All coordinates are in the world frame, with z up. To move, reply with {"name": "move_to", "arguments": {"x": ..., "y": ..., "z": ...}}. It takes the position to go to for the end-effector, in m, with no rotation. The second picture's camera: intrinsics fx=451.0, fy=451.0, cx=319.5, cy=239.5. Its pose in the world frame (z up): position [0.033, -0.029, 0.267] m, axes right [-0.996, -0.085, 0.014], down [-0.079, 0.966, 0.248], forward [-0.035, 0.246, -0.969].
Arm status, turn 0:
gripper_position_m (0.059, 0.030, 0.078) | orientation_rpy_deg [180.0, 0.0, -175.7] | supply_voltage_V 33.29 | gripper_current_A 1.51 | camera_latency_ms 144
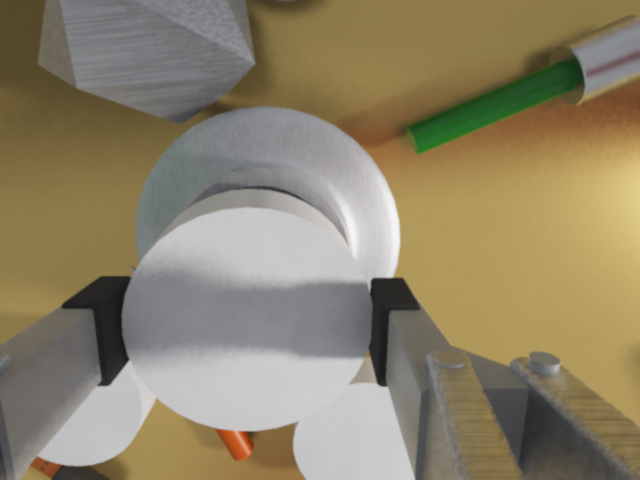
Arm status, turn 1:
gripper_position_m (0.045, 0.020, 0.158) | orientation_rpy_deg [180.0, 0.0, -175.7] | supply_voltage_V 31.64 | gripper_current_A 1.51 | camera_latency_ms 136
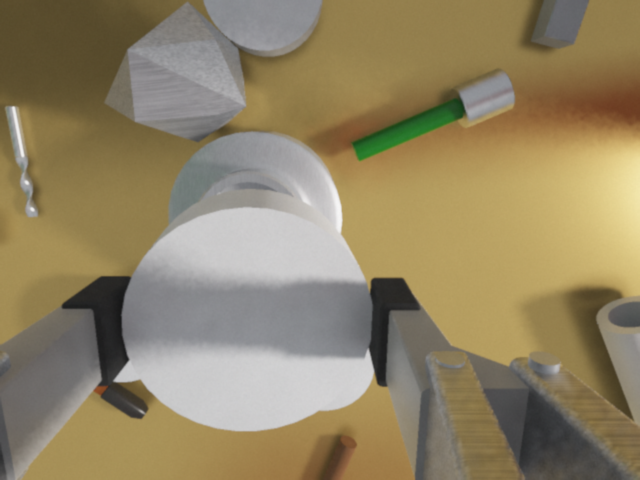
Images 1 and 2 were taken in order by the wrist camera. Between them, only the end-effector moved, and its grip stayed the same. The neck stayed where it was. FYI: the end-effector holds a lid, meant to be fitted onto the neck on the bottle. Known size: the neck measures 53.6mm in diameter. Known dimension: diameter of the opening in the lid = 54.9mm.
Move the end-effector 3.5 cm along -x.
{"name": "move_to", "arguments": {"x": 0.010, "y": 0.020, "z": 0.158}}
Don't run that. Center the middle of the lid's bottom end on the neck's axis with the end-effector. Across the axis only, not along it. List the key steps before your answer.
Now at (0.045, 0.020, 0.158)
Move by (0.012, 0.002, 0.000)
x: 0.045 + 0.012 = 0.057
y: 0.020 + 0.002 = 0.022
z: 0.158 + 0.000 = 0.158
Answer: {"name": "move_to", "arguments": {"x": 0.057, "y": 0.022, "z": 0.158}}
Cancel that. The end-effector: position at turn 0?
(0.059, 0.030, 0.078)
